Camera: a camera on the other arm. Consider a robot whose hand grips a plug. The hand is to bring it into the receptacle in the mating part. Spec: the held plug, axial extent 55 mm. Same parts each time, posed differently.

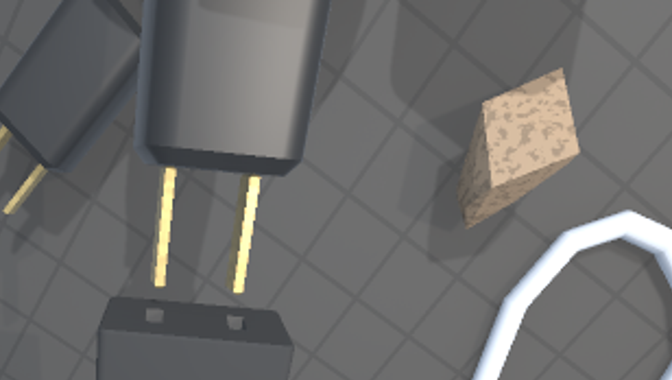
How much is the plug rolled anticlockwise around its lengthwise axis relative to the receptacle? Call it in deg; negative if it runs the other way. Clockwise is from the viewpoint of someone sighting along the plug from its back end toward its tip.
8

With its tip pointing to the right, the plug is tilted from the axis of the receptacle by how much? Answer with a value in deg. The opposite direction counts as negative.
0

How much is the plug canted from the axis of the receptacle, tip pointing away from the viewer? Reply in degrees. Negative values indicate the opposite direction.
-4

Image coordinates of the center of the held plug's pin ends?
(195, 288)

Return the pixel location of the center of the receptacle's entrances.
(195, 319)

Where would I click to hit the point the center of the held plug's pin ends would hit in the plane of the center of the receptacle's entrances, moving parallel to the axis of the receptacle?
(193, 304)

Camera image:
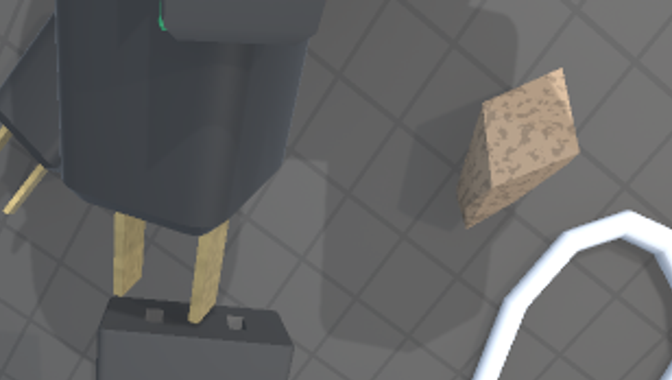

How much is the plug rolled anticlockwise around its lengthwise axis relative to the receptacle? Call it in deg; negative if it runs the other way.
-24

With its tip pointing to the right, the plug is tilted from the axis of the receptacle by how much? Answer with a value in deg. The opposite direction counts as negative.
-1

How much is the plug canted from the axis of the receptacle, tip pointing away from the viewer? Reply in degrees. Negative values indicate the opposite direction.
19

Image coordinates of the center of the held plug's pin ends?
(163, 300)

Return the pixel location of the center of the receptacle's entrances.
(195, 319)

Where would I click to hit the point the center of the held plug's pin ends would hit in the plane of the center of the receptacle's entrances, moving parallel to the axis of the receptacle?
(162, 316)

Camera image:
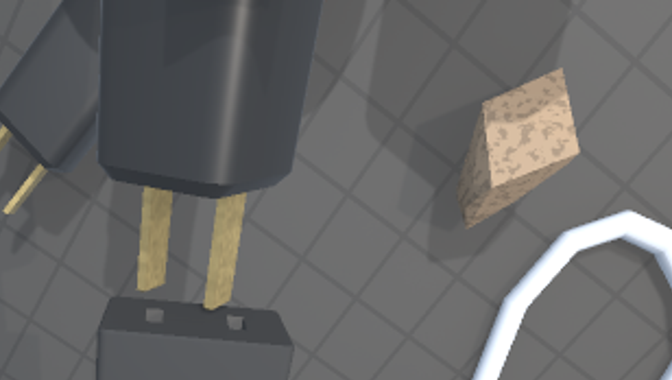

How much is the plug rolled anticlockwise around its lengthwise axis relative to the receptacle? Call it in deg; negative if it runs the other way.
-30

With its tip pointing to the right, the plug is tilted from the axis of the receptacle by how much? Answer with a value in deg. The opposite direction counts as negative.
0

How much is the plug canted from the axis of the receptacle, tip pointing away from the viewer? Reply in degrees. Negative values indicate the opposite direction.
3

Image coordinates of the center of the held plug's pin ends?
(182, 296)

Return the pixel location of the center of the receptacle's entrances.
(195, 319)

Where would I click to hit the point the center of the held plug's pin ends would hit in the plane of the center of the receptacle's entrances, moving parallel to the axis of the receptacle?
(182, 303)

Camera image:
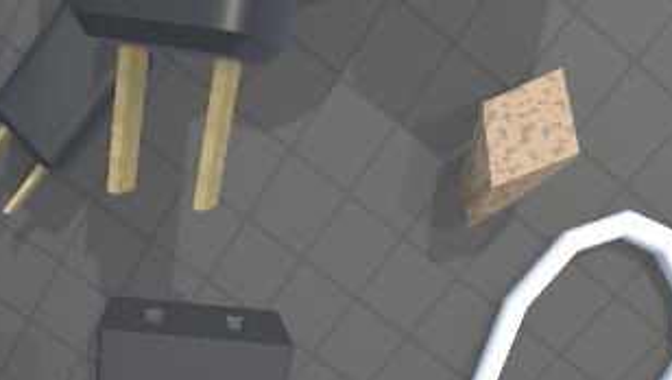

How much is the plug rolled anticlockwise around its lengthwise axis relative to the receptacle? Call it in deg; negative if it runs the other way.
-19

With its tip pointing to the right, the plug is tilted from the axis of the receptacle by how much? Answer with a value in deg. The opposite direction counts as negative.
-3

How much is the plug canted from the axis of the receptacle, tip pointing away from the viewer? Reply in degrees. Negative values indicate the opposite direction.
2

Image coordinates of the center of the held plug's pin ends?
(162, 201)

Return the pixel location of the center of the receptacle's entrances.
(195, 319)

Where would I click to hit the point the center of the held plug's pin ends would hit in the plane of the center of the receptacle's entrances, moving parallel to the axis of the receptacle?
(152, 315)

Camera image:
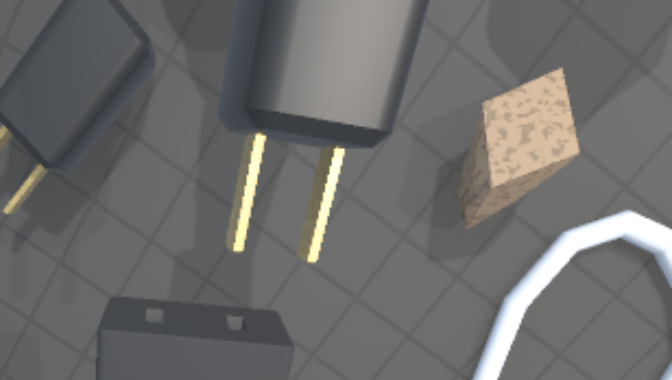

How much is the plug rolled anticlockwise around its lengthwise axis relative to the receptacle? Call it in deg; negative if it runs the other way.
8

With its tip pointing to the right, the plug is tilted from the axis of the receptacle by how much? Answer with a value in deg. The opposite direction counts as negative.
-3

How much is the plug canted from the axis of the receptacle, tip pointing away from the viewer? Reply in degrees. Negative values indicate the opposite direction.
-4

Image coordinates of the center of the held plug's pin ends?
(269, 256)

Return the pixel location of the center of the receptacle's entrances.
(195, 319)

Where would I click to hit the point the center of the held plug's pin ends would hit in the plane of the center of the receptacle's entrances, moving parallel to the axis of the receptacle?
(261, 301)

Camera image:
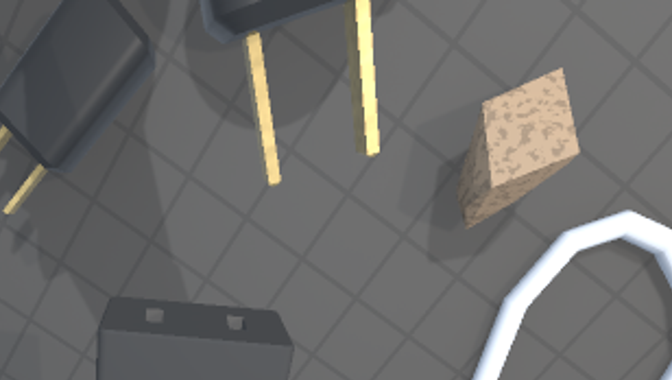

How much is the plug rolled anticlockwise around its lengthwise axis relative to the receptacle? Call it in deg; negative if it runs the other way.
1

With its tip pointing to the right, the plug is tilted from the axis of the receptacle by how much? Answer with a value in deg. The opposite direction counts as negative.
20

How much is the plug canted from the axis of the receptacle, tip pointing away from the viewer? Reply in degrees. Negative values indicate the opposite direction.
4

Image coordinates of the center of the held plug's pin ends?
(319, 168)

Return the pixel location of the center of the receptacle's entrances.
(195, 319)

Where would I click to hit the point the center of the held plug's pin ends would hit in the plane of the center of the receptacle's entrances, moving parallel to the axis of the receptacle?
(287, 328)

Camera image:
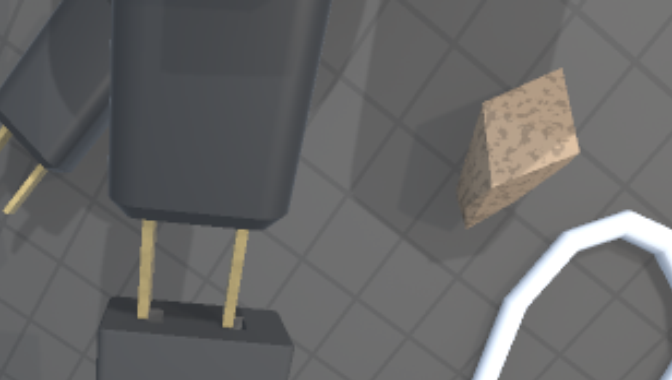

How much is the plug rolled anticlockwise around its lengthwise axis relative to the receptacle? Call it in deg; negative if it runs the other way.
-2

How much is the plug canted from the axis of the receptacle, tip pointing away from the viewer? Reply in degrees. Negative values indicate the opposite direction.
12

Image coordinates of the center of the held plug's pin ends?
(185, 314)

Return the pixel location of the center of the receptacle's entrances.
(195, 319)

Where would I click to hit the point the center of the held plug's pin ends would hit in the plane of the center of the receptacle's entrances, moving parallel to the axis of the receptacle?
(185, 319)

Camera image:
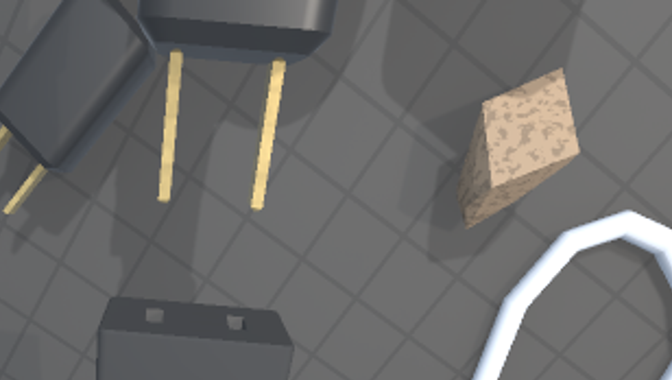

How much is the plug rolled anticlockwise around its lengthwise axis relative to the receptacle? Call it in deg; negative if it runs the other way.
0

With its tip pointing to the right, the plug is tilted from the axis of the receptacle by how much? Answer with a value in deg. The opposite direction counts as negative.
0

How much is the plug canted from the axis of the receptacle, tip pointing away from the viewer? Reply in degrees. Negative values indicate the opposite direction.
0

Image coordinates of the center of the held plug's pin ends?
(209, 204)

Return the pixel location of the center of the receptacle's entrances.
(195, 319)

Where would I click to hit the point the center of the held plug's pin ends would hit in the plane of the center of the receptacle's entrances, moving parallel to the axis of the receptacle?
(195, 319)
